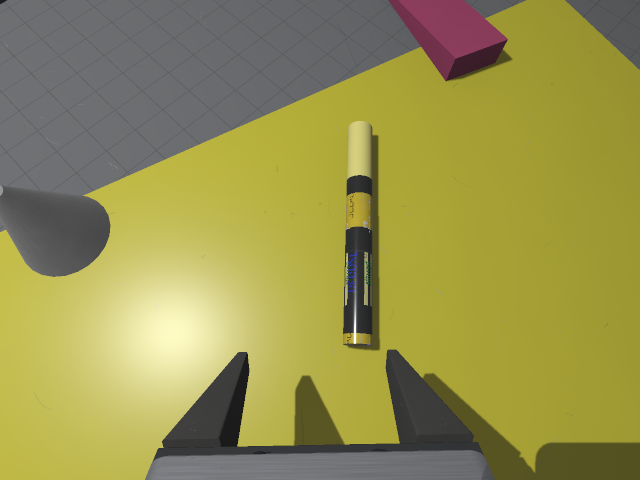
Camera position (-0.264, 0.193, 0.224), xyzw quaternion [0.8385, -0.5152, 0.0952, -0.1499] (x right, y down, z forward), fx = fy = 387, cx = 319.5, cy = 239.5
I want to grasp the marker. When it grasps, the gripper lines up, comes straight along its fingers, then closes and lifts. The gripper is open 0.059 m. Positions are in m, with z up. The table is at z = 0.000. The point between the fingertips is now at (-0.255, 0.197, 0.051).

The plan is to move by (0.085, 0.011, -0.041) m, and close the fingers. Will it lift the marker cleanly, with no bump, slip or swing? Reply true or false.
true
